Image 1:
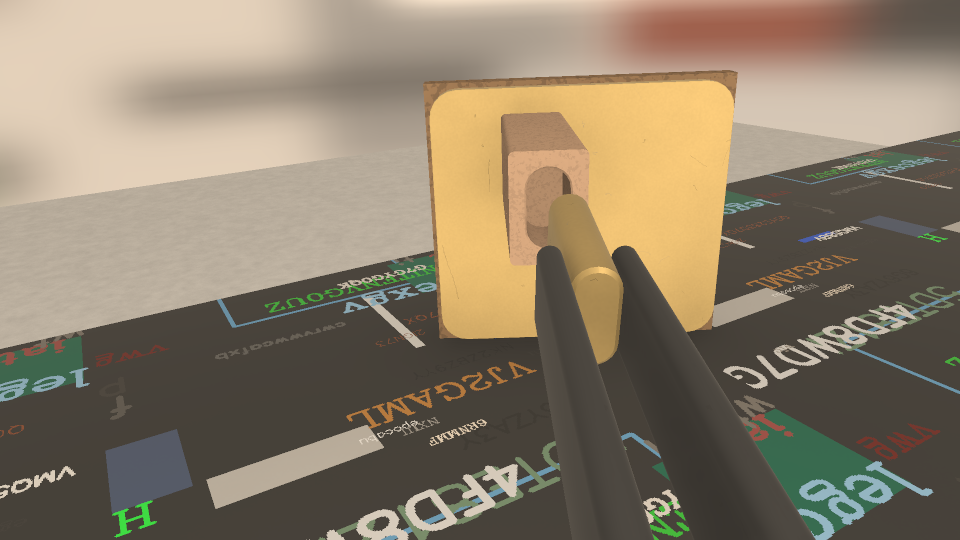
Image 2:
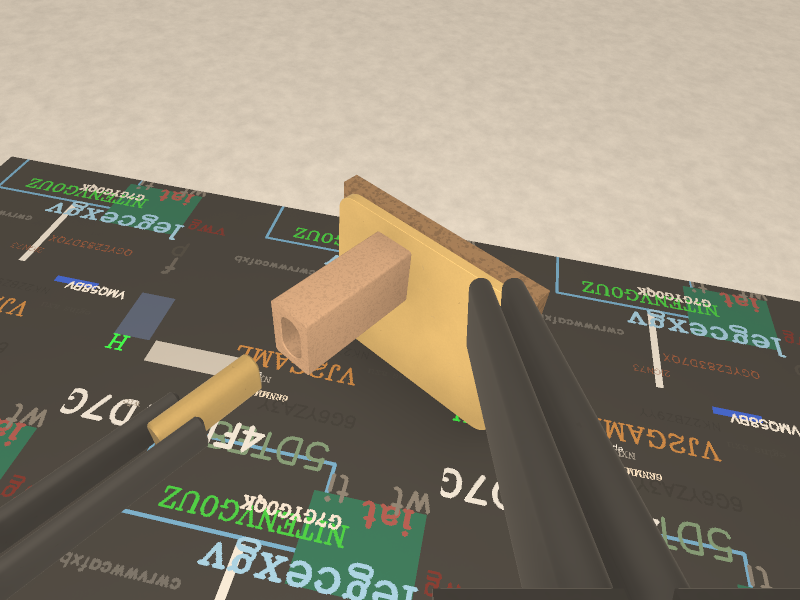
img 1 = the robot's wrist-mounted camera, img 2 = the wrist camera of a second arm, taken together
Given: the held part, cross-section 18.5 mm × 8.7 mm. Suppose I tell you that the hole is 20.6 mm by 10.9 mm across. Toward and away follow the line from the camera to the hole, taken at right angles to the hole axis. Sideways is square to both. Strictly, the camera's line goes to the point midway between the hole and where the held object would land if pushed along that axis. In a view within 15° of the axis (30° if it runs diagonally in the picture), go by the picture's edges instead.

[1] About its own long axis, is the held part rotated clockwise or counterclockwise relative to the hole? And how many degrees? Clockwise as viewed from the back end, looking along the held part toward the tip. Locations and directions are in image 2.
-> clockwise, 2.1°
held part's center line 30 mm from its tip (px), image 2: (183, 423)
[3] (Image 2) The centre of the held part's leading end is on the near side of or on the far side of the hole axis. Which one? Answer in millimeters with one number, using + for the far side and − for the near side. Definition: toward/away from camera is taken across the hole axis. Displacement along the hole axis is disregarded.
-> -1.5
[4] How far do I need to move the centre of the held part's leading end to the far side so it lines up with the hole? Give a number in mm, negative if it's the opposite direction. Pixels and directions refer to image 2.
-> 1.5
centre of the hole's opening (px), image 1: (548, 209)
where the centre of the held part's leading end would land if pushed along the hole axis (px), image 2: (294, 341)
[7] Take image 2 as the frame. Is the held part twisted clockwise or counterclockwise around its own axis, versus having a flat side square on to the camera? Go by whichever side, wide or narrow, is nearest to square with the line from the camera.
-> counterclockwise
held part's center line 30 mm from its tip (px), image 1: (586, 293)
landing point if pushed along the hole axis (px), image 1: (557, 207)
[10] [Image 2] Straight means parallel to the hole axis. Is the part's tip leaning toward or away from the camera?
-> It's leaning toward the camera.
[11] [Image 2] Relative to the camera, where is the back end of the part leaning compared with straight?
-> Away from the camera
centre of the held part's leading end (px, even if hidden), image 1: (567, 233)
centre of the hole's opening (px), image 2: (290, 338)
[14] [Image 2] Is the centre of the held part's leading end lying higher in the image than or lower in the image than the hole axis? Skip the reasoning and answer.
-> lower
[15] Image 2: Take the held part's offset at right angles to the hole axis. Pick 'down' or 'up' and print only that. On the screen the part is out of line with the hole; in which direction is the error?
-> down
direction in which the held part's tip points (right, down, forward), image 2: [0.67, -0.53, 0.52]
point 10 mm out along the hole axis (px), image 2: (270, 353)
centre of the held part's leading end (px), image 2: (253, 370)
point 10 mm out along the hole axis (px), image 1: (552, 221)
